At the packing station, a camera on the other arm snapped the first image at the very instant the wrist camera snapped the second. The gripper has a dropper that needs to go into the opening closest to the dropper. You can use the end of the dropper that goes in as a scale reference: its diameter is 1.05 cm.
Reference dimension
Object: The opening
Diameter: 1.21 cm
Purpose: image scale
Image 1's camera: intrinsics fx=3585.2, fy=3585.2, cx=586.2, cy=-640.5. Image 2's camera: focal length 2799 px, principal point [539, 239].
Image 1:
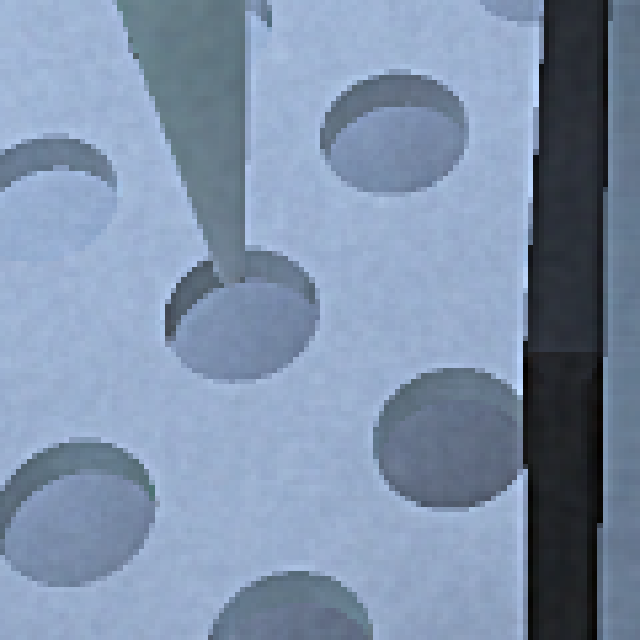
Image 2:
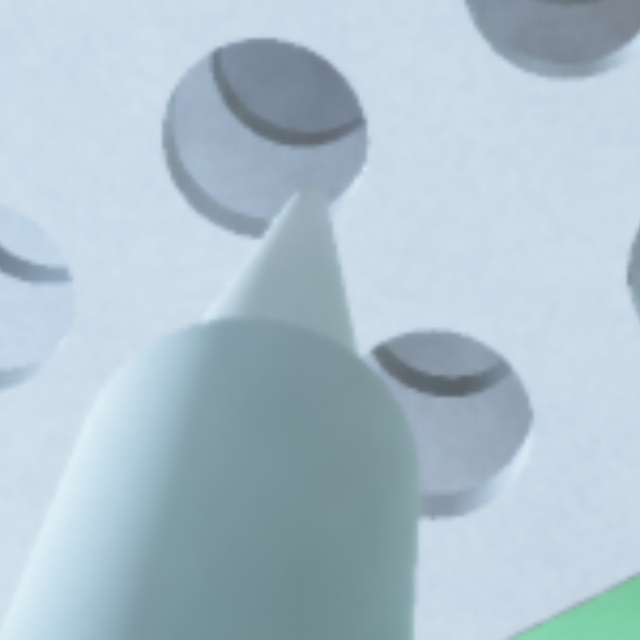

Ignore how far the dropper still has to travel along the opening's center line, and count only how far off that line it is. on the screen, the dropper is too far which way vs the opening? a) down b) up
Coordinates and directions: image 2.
a

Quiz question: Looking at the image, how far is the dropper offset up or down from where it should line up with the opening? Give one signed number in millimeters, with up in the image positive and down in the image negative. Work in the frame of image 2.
-1.1 mm

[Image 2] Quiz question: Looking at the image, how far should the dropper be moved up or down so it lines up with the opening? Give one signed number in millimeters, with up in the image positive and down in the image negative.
+1.1 mm

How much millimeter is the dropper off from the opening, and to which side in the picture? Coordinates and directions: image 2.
3.5 mm to the right

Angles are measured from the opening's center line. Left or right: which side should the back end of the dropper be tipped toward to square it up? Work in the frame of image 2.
Left

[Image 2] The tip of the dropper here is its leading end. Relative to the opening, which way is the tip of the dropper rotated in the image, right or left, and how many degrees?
Left, 1.9 degrees
